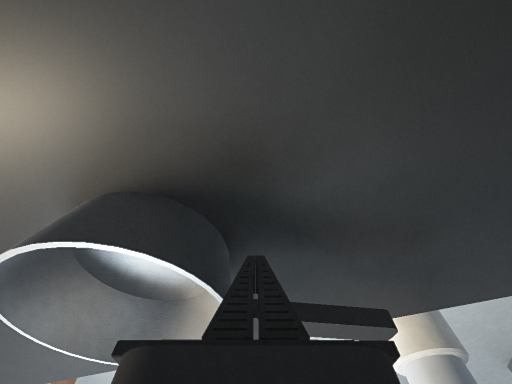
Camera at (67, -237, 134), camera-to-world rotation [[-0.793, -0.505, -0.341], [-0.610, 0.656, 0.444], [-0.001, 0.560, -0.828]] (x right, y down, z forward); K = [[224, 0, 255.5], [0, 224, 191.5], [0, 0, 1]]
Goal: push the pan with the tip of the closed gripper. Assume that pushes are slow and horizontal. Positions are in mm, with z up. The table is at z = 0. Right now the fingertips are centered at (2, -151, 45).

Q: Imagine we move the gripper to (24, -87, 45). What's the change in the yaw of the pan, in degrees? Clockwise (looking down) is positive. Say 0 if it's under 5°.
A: 0

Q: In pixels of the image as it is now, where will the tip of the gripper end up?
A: (173, 293)

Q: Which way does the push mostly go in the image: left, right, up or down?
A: left

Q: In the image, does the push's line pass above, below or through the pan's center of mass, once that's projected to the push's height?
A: Through it

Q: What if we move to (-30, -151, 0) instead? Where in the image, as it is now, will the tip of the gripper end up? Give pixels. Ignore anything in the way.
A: (286, 229)
